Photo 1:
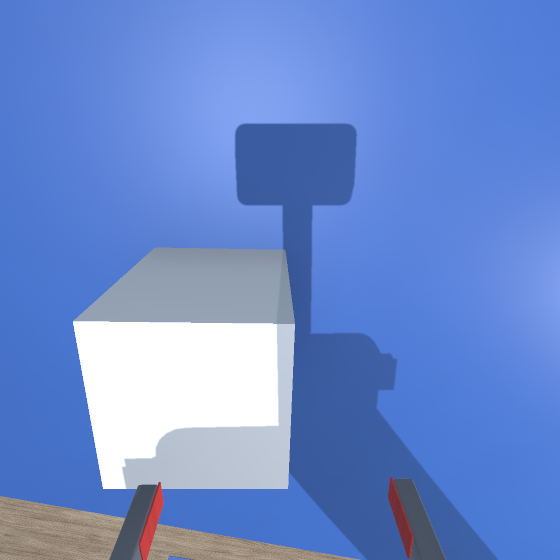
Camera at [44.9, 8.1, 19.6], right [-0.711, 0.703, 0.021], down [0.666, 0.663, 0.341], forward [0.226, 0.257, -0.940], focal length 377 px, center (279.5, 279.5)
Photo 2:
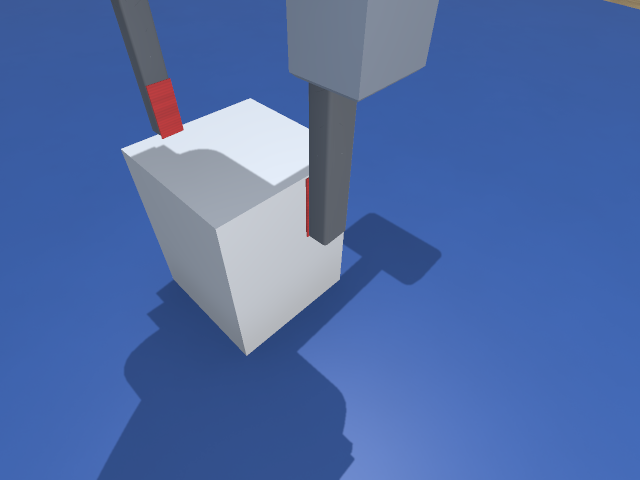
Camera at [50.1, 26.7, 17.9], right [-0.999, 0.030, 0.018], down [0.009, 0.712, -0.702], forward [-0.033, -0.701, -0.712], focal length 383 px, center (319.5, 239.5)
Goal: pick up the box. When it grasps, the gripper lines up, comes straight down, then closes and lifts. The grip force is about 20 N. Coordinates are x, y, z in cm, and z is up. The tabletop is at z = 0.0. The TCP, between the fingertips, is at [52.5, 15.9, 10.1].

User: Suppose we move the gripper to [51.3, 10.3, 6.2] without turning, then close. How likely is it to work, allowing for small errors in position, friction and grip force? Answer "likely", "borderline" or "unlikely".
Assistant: borderline

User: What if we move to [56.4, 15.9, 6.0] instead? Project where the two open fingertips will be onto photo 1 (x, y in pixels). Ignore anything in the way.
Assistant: [131, 460] and [297, 457]

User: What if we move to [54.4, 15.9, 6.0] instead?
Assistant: [159, 435] and [329, 432]

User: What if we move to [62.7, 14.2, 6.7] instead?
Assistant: [14, 527] and [177, 523]

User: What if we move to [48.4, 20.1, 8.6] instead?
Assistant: [330, 456] and [531, 452]

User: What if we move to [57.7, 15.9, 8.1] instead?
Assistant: [95, 517] and [278, 513]

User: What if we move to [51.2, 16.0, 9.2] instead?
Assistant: [194, 449] and [411, 444]
